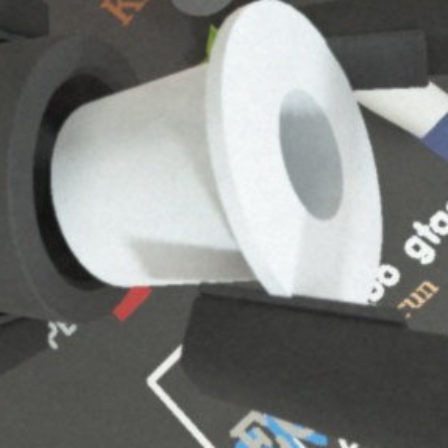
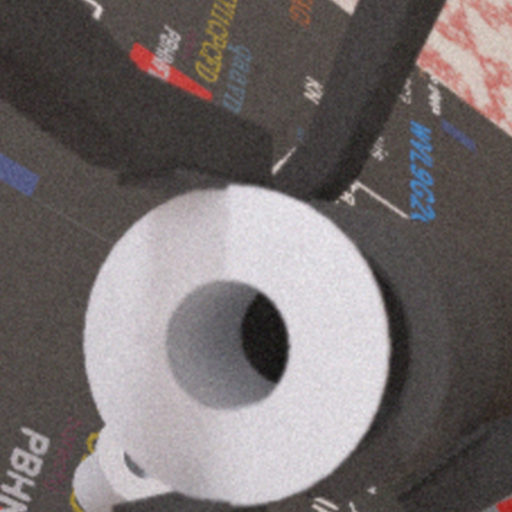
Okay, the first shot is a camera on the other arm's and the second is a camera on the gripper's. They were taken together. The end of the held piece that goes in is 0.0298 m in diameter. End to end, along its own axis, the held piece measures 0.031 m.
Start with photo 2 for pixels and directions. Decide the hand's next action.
Swing the held piece's tail end 2° toward the top of the picture and 15° further from the camera, pivoting on its leading end. Shift the held piece 3 mm toward the bottom of the picture. Then slide it straight in.
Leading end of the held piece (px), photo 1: [118, 191]
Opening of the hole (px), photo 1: [97, 176]
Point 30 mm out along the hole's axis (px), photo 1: [287, 180]
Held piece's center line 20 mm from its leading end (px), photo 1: [230, 169]
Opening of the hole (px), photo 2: [305, 349]
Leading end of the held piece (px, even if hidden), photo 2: [290, 334]
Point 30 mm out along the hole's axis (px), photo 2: [196, 356]
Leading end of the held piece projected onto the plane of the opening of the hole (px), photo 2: [304, 333]
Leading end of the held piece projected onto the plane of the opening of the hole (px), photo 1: [92, 190]
